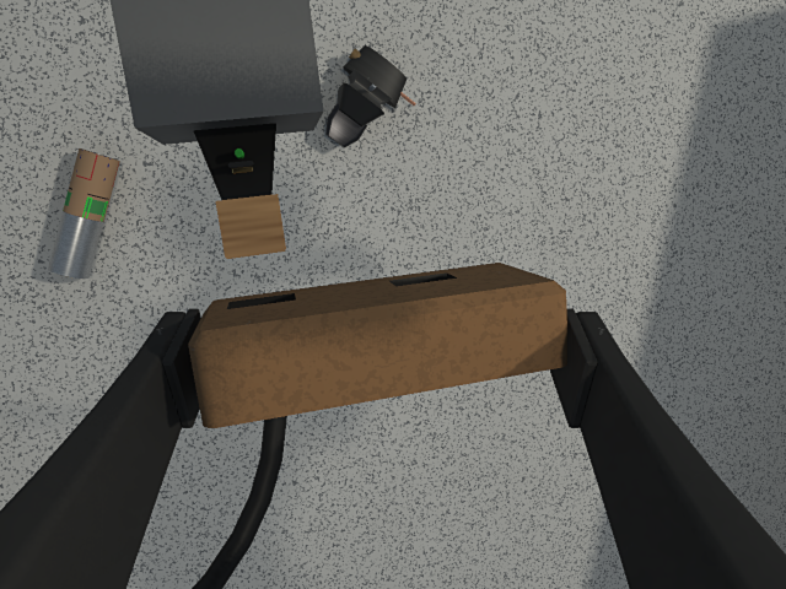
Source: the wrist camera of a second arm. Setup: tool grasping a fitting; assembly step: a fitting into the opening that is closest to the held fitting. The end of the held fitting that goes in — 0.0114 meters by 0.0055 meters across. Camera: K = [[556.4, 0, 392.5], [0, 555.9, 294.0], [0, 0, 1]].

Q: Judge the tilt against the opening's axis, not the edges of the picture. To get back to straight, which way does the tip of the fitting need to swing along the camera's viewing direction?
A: Away from the camera
